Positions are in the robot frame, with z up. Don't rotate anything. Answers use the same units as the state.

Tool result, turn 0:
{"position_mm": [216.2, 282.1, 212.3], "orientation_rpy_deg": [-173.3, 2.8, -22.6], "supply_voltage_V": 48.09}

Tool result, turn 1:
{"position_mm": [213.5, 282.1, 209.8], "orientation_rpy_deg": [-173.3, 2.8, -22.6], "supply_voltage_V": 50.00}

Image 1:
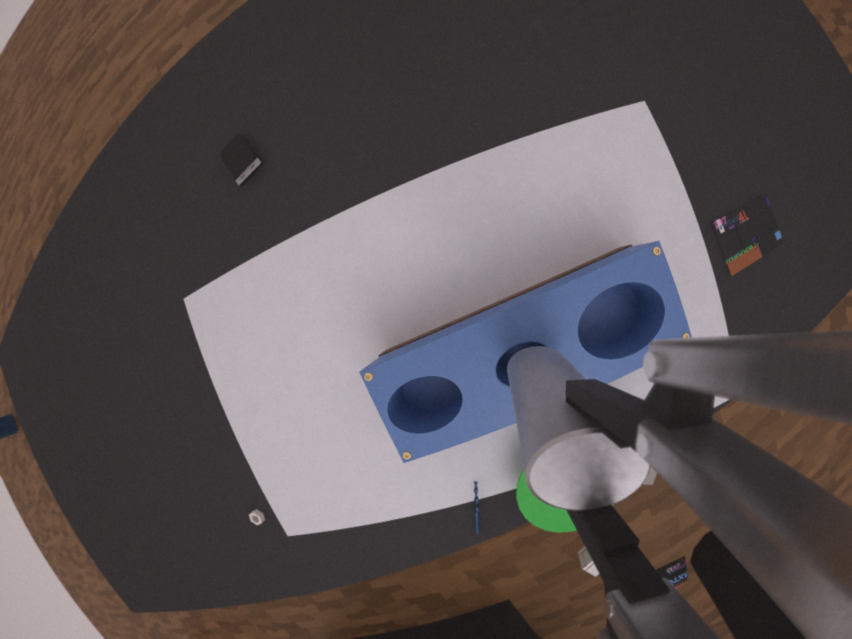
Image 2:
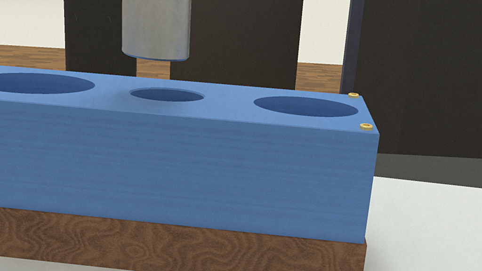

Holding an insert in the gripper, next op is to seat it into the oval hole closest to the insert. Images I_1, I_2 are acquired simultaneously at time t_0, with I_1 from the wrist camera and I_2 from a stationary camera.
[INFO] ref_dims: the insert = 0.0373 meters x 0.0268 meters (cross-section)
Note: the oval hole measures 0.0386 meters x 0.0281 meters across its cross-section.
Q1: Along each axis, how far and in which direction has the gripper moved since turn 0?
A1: [-2.7, 0.0, -2.5]
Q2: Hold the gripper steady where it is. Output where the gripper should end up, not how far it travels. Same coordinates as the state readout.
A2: [213.5, 282.1, 209.8]
